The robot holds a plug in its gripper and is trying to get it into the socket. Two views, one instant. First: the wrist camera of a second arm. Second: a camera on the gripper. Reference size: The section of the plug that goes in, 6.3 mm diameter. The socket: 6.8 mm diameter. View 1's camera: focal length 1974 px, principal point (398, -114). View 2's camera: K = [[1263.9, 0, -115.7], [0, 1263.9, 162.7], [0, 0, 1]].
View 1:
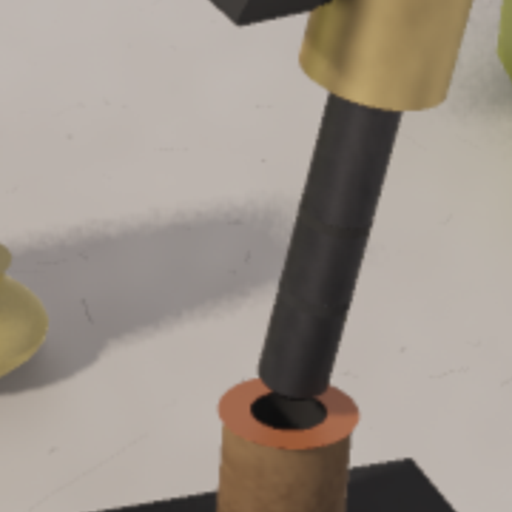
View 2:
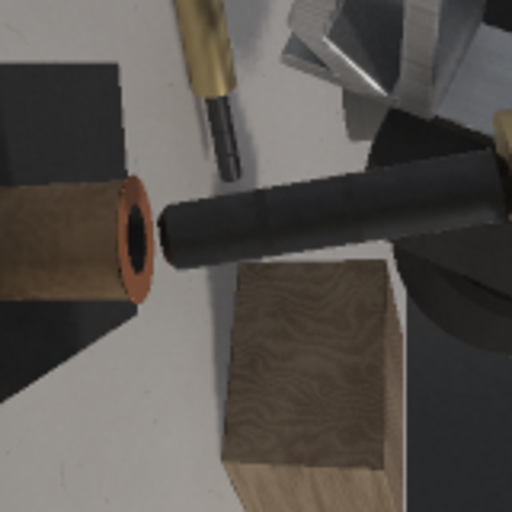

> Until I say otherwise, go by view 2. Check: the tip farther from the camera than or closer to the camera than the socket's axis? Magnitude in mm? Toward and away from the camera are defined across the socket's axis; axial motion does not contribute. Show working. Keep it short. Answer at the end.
View 2: tip at (162, 239), socket at (136, 239)
View 1: tip at (290, 385), socket at (288, 411)
Let g be the gap along the axis, d the offset away from view 2's camera, and s the offset downward in view 2
s ≈ 0.1 mm
In view 2 it looks 2.4 mm out along the axis: 0.96 g + 0.27 d = 2.4
In view 1 it looks 2.1 mm out along the axis: 0.87 g - 0.47 d - 0.15 s = 2.1
Solving: g = 2.5 mm, d = 0.1 mm
=> Farther, 0.1 mm
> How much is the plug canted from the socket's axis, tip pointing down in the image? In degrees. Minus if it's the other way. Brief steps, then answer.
Tip at (162, 239)
20 mm back along its center line: (387, 202)
If it were straight, that would be at (389, 232)
The difference has a component of 29.9 px up in the image
At about 11.37 px/mm, that's 29.9 / 11.37 = 2.6 mm
Its back end leans asin(2.6 / 20) = 7° that way, so its tip points down in the image
=> +7
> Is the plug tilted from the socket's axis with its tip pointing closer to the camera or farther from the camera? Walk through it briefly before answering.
If it were straight, the plug would be seen about 75° from end-on
It's seen about 81° from end-on
Its back end leans 81 - 75 = 6° farther from the camera, so its tip points closer to the camera
=> Closer
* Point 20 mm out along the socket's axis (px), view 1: (305, 197)
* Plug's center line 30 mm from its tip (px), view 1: (373, 74)
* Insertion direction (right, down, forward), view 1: [-0.09, 0.96, 0.25]
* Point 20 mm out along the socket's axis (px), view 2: (359, 232)
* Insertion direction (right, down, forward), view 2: [-0.89, 0.06, 0.45]
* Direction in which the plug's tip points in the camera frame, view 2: [-0.92, 0.18, 0.34]
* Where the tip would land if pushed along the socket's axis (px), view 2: (136, 240)
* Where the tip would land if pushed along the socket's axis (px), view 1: (288, 412)
